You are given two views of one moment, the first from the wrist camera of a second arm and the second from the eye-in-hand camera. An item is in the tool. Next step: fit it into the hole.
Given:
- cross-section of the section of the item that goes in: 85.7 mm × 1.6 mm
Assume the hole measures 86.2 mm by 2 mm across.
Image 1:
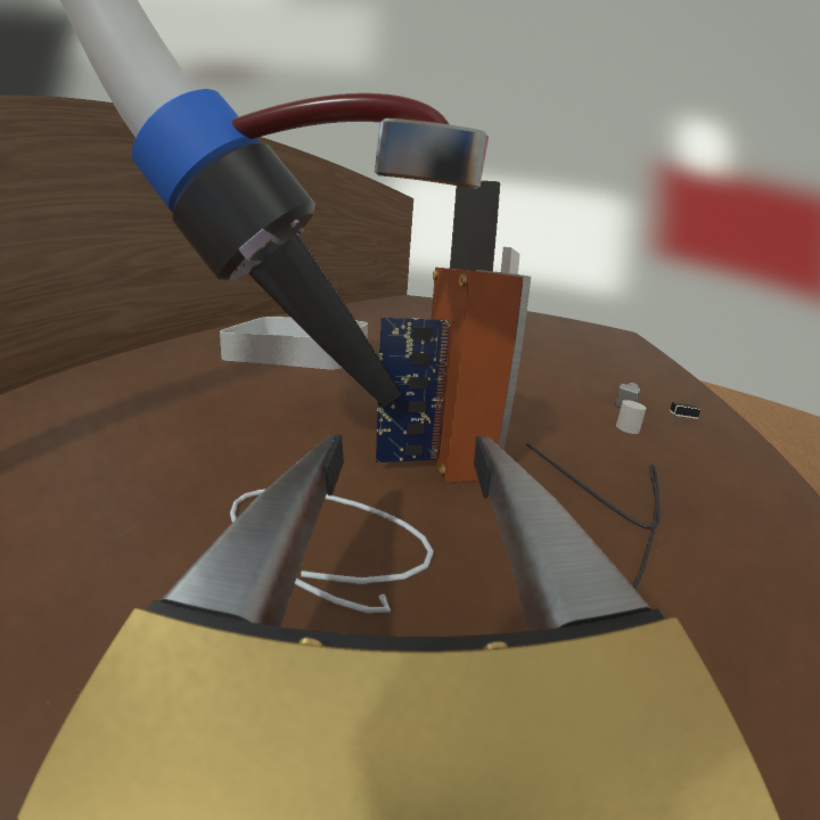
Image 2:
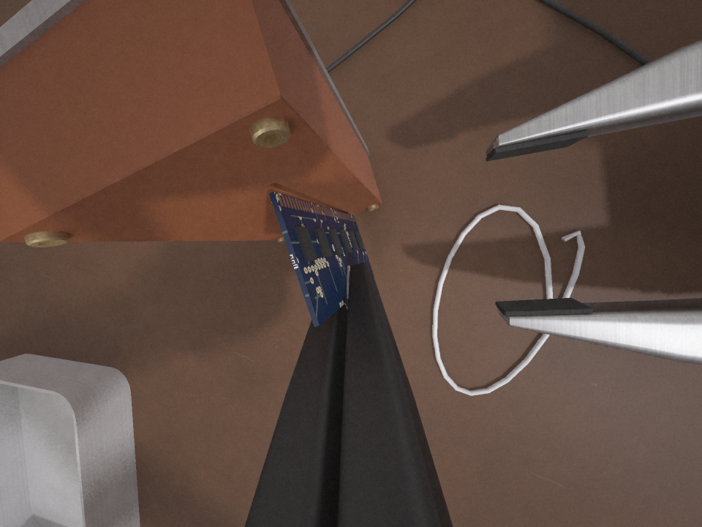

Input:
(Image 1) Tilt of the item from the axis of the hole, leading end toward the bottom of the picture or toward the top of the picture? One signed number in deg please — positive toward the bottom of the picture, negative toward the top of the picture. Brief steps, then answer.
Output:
Leading end at [442, 393]
20 mm back along its center line: [409, 394]
If it were straight, that would be at [409, 393]
The difference has a component of 0.4 px toward the bottom of the picture
At about 1.76 px/mm, that's 0.4 / 1.76 = 0.2 mm
Its back end leans asin(0.2 / 20) = 1° that way, so its leading end points toward the top of the picture
Final answer: -1
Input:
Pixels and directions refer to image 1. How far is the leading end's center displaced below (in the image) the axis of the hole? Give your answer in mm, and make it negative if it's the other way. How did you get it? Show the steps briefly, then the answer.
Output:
Leading end at [442, 393], hole at [445, 393]
Gap along the axis ≈ 1.7 mm
Pushed straight in, it lands at [445, 393]
Its miss has a component of 0.0 px toward the top of the picture
Scale that way ≈ 1.72 px/mm
Offset = 0.0 / 1.72 = 0.0 mm
Final answer: 0.0
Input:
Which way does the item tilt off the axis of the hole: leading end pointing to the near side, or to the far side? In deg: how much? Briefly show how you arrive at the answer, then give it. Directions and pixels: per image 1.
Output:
If it were straight, the item would be seen about 74° from end-on
It's seen about 73° from end-on
Its back end leans 74 - 73 = 1° to the near side, so its leading end points to the far side
Final answer: 1 degree to the far side
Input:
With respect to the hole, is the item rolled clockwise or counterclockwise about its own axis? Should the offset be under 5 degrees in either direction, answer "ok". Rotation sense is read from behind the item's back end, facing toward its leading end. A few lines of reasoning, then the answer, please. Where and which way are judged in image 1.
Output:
Across its leading end, its midline runs from [436, 456] to [449, 323]
Matched to the hole, that would run from [436, 455] to [449, 324]
So it's rolled about 1° counterclockwise
Final answer: ok
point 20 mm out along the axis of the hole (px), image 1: [411, 393]
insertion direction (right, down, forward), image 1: [0.98, 0.00, 0.19]
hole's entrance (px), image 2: [325, 204]
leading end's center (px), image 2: [326, 208]
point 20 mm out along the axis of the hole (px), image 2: [339, 250]
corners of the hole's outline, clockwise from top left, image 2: [272, 186], [278, 183], [351, 213], [347, 214]
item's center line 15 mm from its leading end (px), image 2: [338, 242]
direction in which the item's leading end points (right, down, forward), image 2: [-0.32, -0.95, -0.01]
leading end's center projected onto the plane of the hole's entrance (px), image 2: [325, 204]
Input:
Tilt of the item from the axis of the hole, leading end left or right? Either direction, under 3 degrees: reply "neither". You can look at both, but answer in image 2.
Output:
neither
